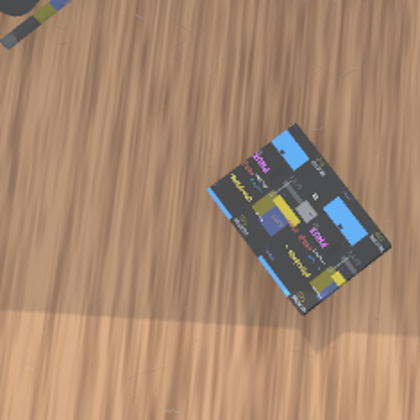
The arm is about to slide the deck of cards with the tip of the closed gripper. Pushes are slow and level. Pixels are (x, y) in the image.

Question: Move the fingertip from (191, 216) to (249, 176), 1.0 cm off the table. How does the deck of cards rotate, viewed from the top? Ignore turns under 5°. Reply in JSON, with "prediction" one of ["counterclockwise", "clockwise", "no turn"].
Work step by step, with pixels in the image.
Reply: In the image, it goes mostly right.
The center of mass is at (300, 219).
The push's line passes above the center of mass.
Pushing right, above the center of mass, turns it clockwise.
Answer: {"prediction": "clockwise"}
